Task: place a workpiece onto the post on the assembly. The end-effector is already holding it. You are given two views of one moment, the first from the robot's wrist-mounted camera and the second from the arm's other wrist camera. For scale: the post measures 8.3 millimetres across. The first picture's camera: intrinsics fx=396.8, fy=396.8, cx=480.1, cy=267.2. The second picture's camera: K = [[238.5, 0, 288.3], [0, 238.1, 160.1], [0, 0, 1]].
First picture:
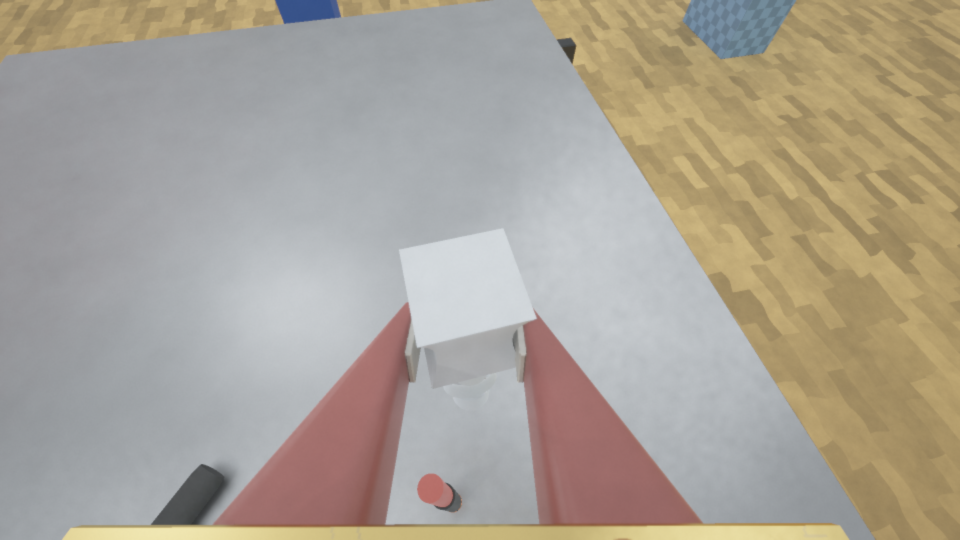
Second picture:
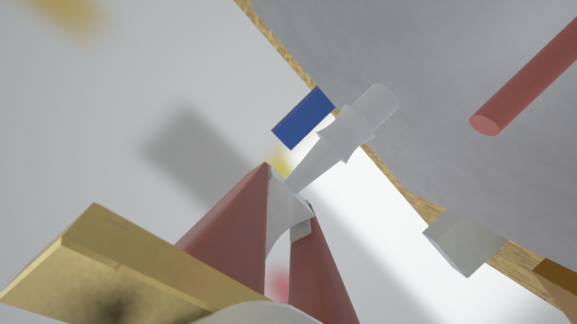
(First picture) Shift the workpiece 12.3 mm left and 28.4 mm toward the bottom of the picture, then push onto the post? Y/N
Yes. It's already straight, so go ahead.
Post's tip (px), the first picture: (430, 488)
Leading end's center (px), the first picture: (470, 391)
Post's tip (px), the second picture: (483, 125)
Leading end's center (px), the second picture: (385, 96)
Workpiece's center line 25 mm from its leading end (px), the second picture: (336, 143)
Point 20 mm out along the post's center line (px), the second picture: (432, 174)
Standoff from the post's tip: 5.2 mm
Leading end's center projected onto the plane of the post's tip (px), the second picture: (395, 86)
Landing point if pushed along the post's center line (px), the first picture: (470, 395)
